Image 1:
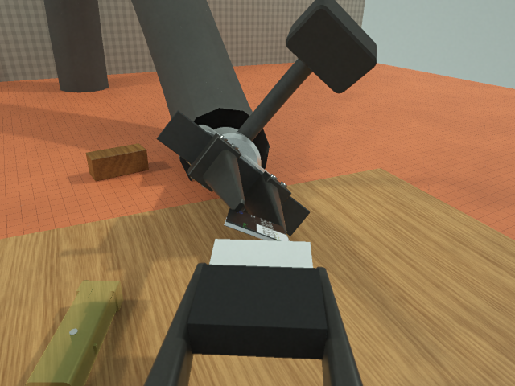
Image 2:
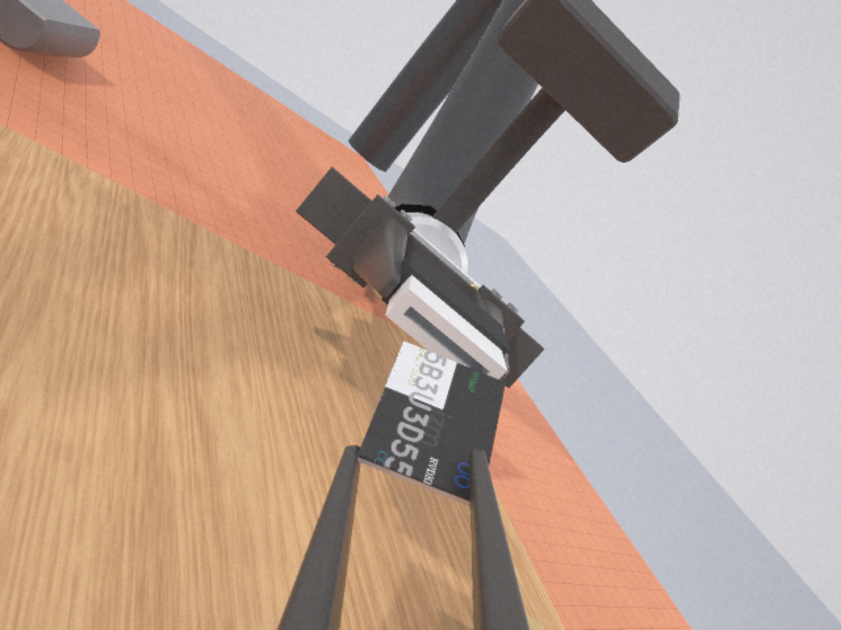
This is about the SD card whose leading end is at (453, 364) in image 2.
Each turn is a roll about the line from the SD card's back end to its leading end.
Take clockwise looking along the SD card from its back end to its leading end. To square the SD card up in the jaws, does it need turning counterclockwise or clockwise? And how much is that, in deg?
Counterclockwise, 17 degrees

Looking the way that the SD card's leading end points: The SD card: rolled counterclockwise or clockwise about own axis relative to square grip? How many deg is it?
Clockwise, 17 degrees

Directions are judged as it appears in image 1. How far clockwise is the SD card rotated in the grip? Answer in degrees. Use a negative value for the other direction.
-17

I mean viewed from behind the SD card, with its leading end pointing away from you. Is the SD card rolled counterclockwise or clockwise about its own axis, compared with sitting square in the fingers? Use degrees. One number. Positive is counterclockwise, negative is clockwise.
-17
